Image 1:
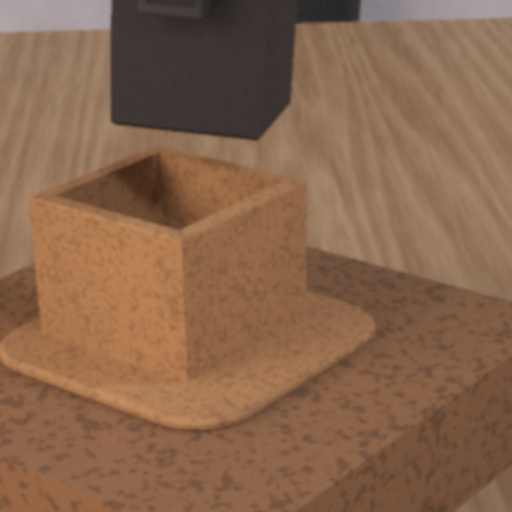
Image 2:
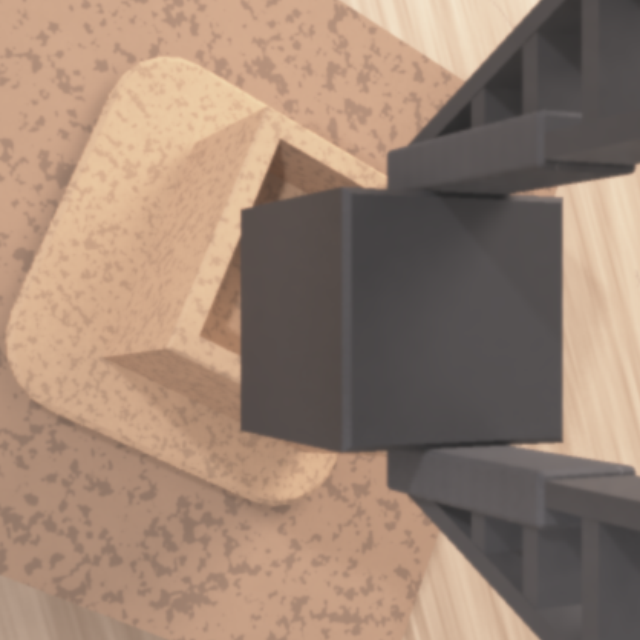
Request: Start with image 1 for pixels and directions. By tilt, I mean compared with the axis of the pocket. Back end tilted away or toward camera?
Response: away
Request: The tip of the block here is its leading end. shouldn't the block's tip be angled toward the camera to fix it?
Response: no
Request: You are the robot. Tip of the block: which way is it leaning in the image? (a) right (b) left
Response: b
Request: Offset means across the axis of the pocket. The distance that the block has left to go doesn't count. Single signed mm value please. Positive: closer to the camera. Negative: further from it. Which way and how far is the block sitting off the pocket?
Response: -4.2
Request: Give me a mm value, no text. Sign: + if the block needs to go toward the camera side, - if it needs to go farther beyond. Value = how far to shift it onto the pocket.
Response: 4.2
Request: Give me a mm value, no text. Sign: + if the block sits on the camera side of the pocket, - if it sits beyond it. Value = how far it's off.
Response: -4.2
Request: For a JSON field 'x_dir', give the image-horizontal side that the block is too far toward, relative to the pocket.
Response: right
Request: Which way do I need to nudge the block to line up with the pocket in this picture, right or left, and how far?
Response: Left, 6.9 mm
